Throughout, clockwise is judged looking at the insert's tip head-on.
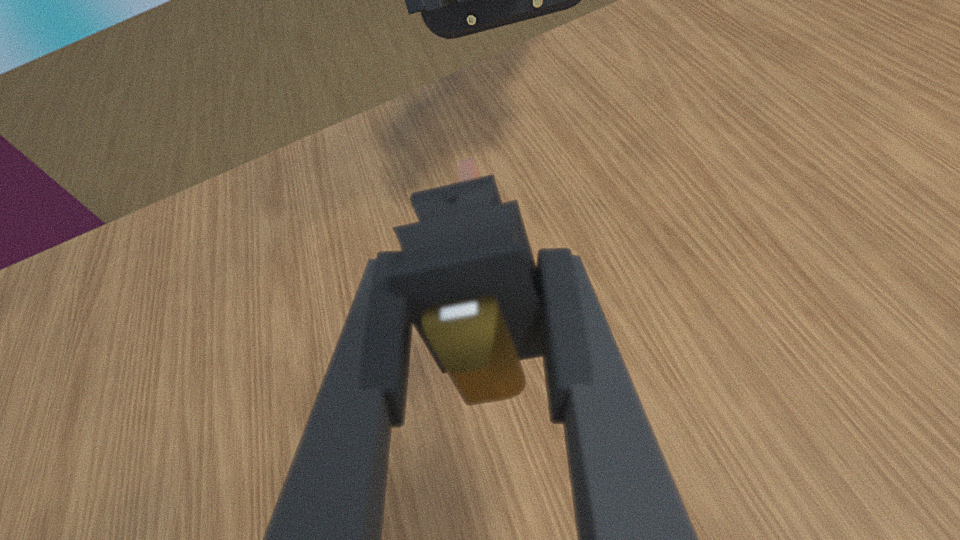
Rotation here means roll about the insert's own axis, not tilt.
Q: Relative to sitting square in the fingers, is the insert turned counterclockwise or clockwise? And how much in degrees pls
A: clockwise, 15°
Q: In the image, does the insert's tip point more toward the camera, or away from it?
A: away
